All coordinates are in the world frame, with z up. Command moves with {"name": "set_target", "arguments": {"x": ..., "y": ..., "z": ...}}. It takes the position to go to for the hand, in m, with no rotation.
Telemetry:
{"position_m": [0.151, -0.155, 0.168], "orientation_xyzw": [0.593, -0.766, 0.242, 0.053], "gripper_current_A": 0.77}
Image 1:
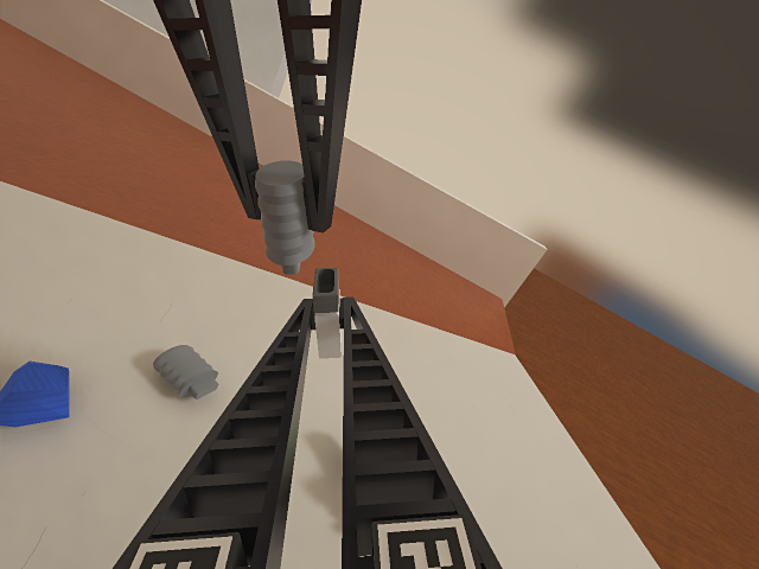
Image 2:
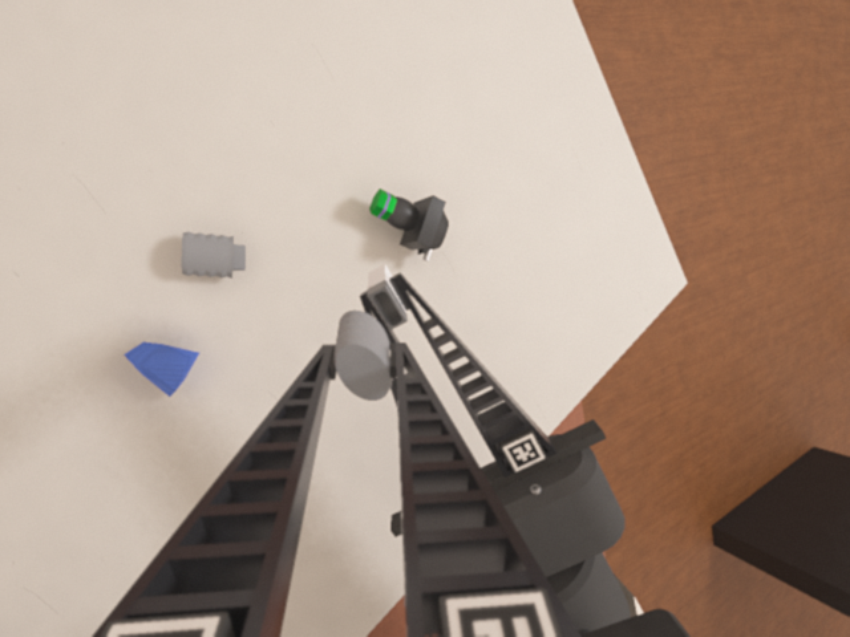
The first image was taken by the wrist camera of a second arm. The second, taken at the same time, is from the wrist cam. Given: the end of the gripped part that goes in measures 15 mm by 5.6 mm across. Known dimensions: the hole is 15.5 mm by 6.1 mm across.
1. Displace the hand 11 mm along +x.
{"name": "set_target", "arguments": {"x": 0.162, "y": -0.155, "z": 0.168}}
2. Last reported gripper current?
0.77 A
